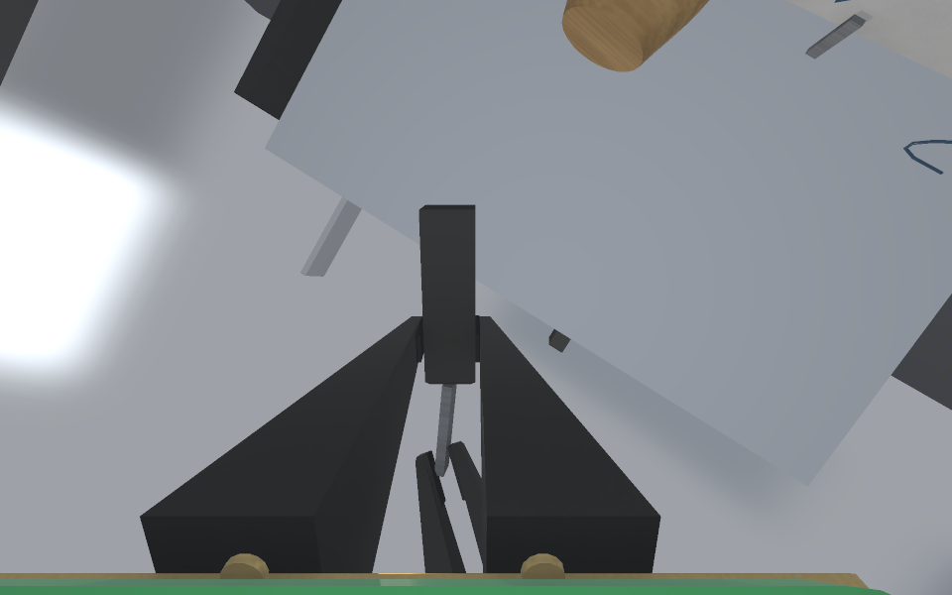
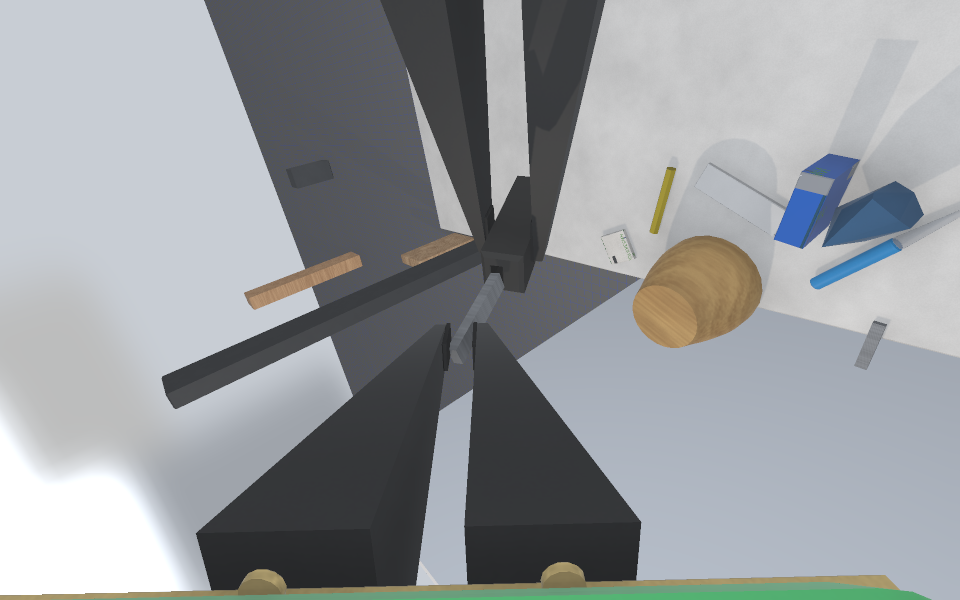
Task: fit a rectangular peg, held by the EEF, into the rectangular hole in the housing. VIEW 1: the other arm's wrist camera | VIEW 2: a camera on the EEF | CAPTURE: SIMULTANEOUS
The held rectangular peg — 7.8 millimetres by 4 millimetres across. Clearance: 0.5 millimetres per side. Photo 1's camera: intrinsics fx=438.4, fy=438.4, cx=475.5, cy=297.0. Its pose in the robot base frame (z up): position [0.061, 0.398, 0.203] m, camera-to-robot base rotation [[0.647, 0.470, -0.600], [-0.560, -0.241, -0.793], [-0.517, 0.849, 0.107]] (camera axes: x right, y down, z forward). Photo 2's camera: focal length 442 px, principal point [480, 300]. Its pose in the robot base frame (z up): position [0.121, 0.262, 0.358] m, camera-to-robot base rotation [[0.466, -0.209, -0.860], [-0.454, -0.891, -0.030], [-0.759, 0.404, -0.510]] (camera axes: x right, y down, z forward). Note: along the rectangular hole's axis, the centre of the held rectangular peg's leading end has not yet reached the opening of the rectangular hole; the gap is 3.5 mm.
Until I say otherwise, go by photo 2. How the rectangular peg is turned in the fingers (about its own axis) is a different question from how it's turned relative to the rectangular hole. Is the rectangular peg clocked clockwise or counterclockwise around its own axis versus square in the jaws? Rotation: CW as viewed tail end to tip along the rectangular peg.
Counterclockwise

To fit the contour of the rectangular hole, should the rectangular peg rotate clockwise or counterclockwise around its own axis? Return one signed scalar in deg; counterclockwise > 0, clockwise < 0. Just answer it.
-13

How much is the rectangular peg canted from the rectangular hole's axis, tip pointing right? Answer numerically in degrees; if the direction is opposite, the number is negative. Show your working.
Tip at [497, 279]
30 mm back along its center line: [468, 333]
If it were straight, that would be at [475, 332]
The difference has a component of 6.6 px left
At about 2.66 px/mm, that's 6.6 / 2.66 = 2.5 mm
Its tail end leans asin(2.5 / 30) = 5° that way, so its tip points right
So: 5

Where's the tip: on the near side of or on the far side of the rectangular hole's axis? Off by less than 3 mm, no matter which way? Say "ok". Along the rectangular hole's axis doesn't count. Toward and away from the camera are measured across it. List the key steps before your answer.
Photo 2: tip at [497, 279], rectangular hole at [496, 274]
Photo 1: tip at [449, 382], rectangular hole at [446, 373]
Let g be the gap along the axis, d the offset away from photo 2's camera, and s the offset to the right in photo 2
s ≈ 1.3 mm
In photo 2 it looks 1.9 mm out along the axis: 0.71 g + 0.71 d = 1.9
In photo 1 it looks 3.3 mm out along the axis: 0.9 g - 0.43 d - 0.12 s = 3.3
Solving: g = 3.5 mm, d = -0.8 mm
So: ok

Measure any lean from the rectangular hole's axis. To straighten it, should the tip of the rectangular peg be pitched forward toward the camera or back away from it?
The tip should be pitched back away from the camera.

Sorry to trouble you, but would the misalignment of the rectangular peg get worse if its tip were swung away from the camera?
No
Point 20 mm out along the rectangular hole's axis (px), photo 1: [446, 419]
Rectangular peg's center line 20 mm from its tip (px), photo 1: [445, 426]
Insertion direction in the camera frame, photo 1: [0.00, -0.96, -0.28]
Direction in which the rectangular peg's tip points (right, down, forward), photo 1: [0.10, -0.94, -0.32]
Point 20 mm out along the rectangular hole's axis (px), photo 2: [482, 307]
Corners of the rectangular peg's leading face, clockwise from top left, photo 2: [490, 272], [499, 273], [504, 287], [496, 286]
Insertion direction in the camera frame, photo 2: [0.30, -0.69, 0.66]
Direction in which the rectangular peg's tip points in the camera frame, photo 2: [0.40, -0.69, 0.60]
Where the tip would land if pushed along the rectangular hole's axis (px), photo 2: [499, 274]
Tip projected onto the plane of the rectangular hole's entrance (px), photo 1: [449, 374]

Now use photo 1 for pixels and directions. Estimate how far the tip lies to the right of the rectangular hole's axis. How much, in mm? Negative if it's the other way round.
1.4

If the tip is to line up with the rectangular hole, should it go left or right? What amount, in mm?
Left, 1.4 mm

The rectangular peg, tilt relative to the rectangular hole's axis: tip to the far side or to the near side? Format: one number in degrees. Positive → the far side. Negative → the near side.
-2

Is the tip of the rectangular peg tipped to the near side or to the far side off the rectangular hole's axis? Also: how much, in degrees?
Near side, 2°

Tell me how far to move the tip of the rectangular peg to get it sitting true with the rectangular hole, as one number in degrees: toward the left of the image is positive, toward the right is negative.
6°

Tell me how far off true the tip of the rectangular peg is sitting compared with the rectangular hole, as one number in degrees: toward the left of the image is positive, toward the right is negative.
-6°
